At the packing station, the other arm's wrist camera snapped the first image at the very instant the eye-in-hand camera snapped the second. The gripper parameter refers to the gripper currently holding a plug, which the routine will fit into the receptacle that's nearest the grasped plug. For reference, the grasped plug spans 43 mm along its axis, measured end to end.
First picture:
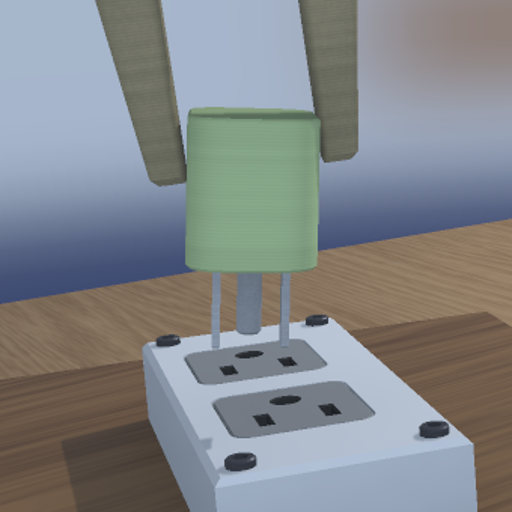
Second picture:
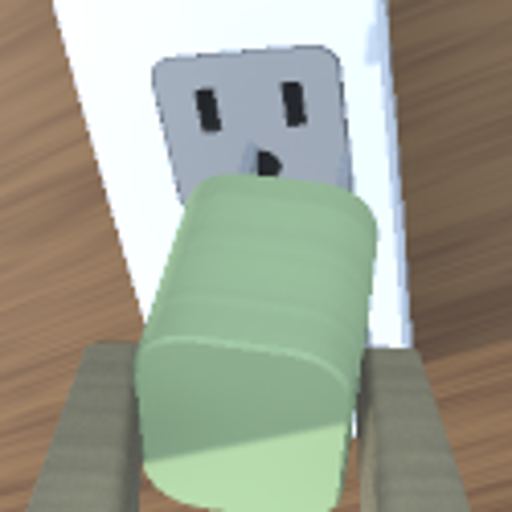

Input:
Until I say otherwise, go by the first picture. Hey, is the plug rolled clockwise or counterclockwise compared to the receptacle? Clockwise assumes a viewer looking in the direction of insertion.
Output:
clockwise

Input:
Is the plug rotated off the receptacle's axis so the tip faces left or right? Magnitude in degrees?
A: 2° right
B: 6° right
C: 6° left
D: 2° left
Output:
C

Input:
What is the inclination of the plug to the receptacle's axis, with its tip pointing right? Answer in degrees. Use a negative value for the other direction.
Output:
-6

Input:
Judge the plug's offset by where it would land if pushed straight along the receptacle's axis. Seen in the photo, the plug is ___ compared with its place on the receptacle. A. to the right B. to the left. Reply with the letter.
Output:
B

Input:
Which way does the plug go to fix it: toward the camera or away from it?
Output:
Away from the camera, 1.2 mm.

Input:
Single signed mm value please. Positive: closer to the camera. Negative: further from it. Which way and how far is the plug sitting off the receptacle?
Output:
1.2
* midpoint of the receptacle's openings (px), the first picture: (291,407)
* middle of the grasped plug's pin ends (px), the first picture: (249,339)
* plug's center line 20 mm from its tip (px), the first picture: (251,236)
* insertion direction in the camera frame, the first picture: [0.05, 0.99, 0.15]
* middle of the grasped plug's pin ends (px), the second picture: (298,193)
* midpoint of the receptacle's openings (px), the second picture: (255,135)
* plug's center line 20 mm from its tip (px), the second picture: (274,293)
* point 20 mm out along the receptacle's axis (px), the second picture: (244,221)
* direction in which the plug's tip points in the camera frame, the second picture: [0.16, -0.74, 0.65]
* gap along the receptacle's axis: 14.7 mm
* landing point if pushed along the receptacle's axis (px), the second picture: (302,132)
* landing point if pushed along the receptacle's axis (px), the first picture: (255,413)
